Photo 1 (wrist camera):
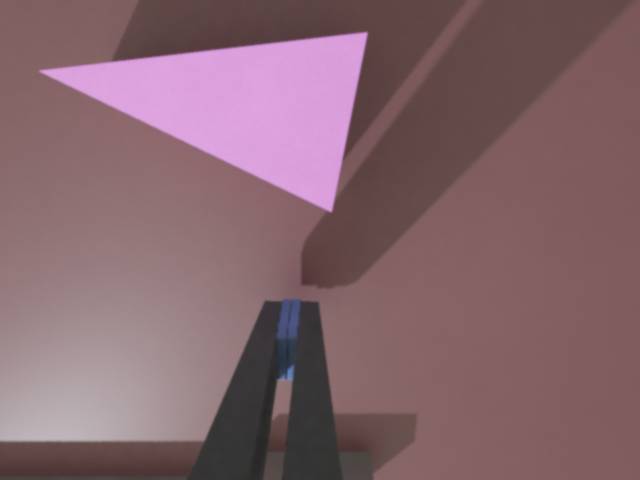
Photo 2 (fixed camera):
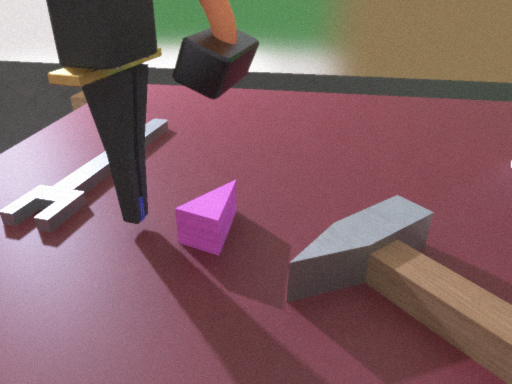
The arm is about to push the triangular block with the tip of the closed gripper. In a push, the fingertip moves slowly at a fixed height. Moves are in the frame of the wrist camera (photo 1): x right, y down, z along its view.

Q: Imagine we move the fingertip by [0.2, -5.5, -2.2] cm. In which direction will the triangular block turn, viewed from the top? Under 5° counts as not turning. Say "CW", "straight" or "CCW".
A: CCW

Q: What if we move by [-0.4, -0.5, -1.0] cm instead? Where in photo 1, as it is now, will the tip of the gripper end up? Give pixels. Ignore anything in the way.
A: [276, 306]
